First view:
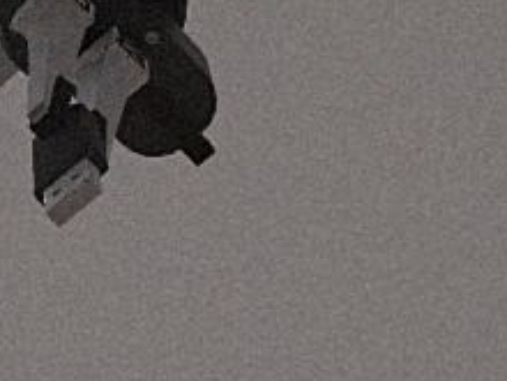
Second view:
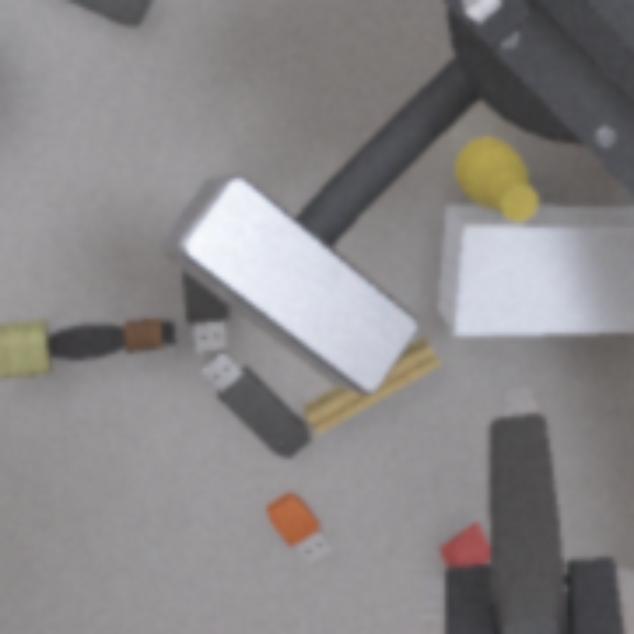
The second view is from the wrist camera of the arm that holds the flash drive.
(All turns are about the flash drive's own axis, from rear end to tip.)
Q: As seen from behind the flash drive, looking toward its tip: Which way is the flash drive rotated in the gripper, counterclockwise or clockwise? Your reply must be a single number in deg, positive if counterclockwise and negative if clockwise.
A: 4.2
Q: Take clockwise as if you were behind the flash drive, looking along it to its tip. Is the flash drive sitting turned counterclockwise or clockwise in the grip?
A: Counterclockwise
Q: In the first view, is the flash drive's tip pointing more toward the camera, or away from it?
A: Toward
